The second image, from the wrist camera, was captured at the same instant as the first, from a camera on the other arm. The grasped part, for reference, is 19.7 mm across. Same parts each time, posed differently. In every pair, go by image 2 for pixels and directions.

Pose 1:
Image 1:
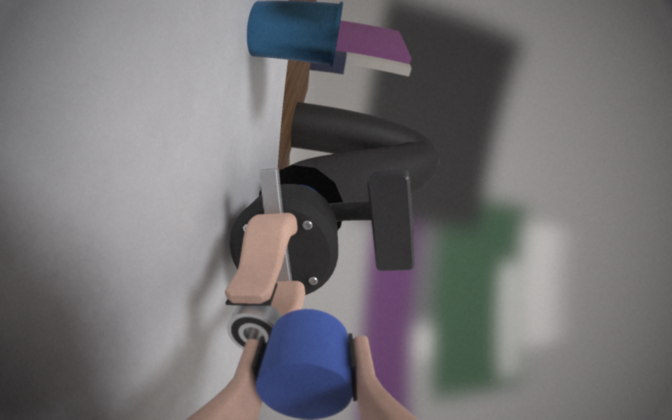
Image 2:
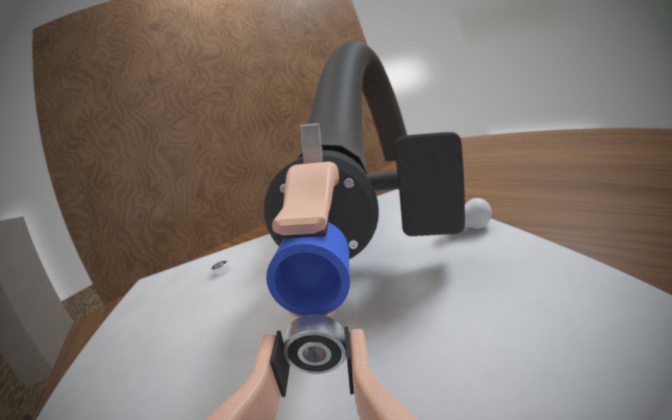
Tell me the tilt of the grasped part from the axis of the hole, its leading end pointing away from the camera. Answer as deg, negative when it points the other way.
1
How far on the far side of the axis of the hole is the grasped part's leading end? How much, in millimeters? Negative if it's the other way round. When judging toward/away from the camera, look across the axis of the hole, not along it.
19.4
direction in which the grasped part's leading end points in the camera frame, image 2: [-0.02, -0.27, 0.96]

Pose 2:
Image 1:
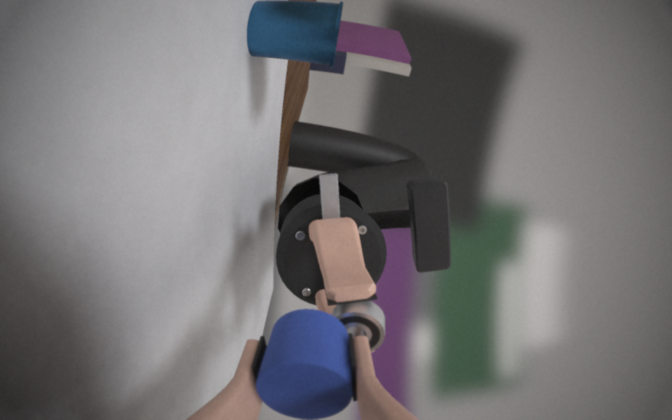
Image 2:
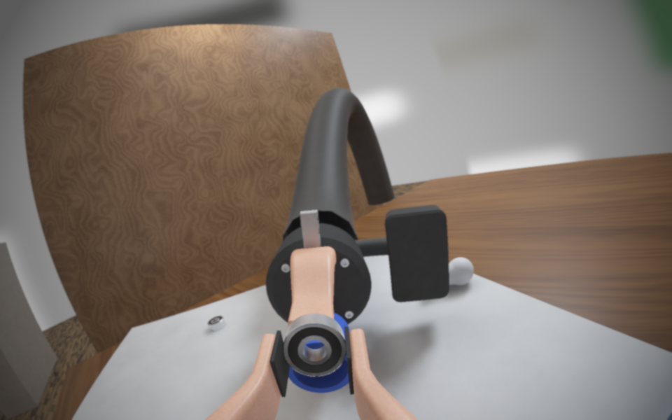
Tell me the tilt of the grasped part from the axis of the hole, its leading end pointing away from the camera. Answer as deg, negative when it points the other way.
10
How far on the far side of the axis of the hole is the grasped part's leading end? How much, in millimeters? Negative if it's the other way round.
-15.2
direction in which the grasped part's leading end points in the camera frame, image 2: [-0.07, 0.02, 1.00]

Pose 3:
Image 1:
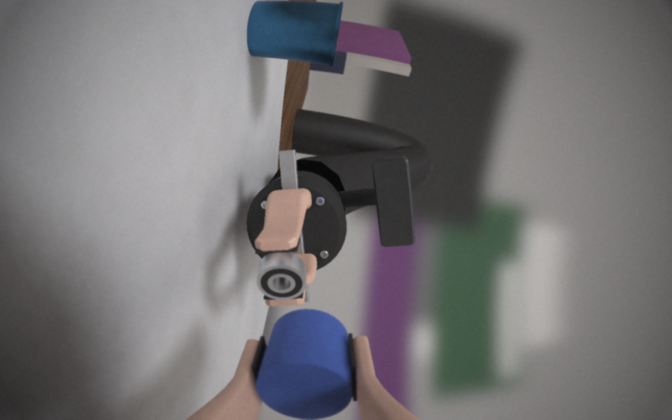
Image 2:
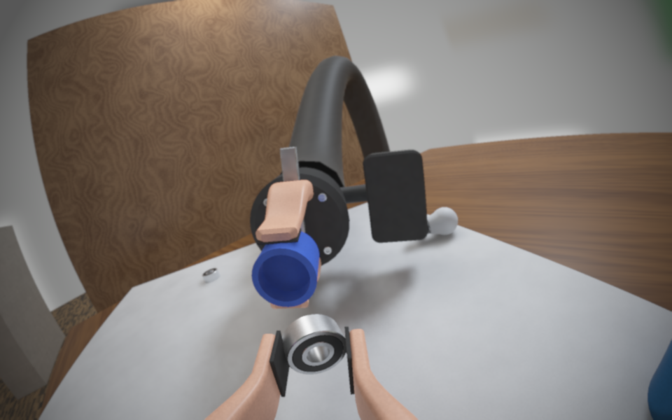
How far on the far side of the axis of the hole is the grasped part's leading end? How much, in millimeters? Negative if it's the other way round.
8.0
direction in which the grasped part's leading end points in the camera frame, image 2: [-0.34, -0.28, 0.90]

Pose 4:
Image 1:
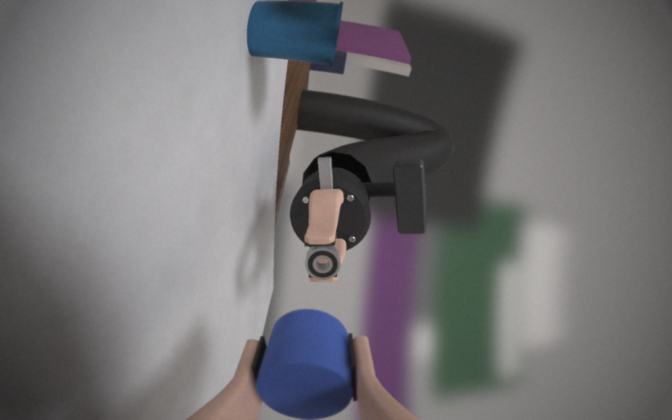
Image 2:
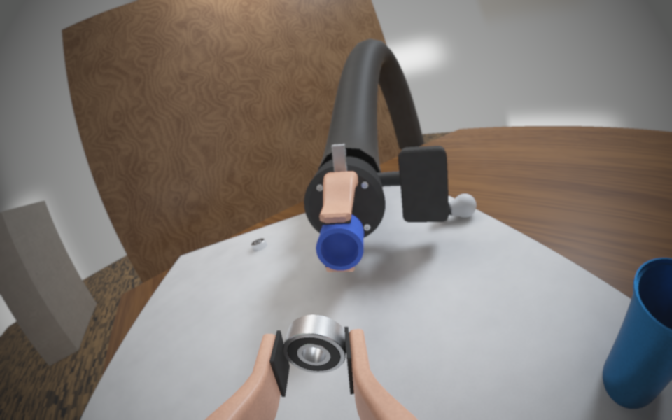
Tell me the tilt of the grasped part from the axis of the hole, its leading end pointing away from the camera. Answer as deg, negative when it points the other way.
0
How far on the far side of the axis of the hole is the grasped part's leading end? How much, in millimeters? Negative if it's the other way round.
-1.3
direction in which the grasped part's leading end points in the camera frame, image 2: [0.08, -0.35, 0.94]

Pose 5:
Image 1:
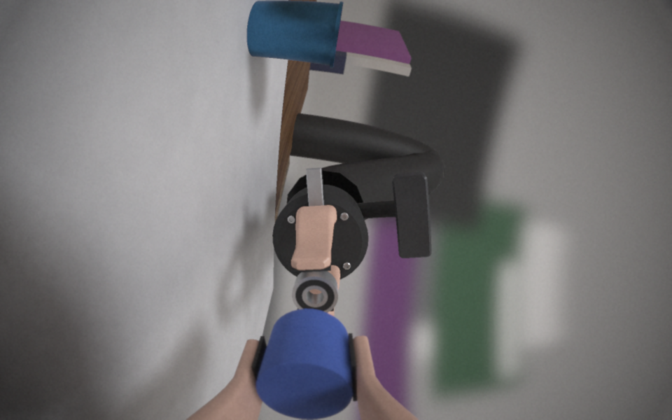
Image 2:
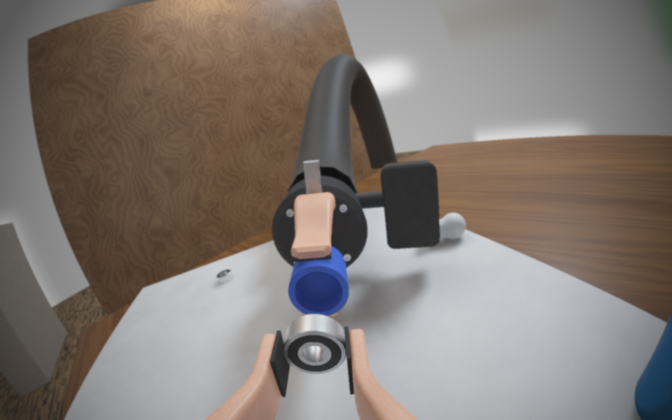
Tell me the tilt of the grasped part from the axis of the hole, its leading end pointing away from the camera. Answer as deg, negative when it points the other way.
0
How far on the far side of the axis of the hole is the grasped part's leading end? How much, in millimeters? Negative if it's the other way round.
0.0
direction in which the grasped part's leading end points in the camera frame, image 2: [-0.02, -0.27, 0.96]
